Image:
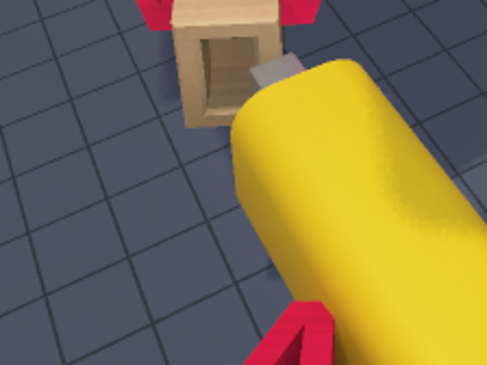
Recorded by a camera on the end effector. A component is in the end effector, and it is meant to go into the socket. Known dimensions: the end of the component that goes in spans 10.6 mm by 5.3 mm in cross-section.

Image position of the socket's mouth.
(230, 77)

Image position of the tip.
(272, 92)

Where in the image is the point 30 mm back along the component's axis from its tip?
(412, 302)

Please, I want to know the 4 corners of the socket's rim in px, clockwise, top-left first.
(199, 42), (253, 40), (258, 109), (208, 112)

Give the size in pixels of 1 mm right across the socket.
8.8

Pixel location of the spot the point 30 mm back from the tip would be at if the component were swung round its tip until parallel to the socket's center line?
(270, 340)

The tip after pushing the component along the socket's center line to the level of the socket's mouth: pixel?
(272, 74)

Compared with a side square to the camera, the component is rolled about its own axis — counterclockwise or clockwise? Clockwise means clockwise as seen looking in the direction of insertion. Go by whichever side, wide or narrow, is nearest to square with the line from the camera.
Clockwise

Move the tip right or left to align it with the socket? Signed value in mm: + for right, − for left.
-5

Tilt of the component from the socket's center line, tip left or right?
Left

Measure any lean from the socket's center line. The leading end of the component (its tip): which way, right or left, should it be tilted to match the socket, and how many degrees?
Right, 26°

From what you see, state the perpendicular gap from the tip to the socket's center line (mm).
5 mm
